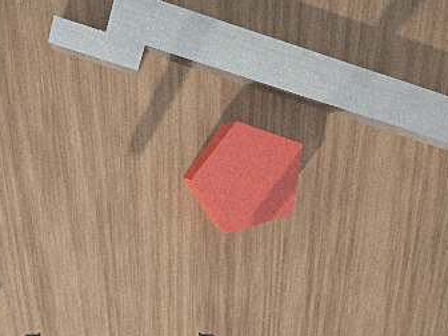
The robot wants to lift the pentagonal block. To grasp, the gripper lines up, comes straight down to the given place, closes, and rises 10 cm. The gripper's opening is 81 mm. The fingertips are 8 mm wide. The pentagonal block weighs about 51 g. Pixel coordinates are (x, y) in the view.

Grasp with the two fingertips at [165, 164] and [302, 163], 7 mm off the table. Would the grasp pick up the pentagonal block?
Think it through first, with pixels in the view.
Way in: clear.
The fingers overlap it by 16 mm from their tips.
Width at the pads: 53 mm
Once gripped, the pads press on it about 20° from head-on.
Weight: about 51 g
Center of mass: [241, 178], 8 mm horizontally from the middle of where it's gripped
The pads can hold that.
Answer: Yes.
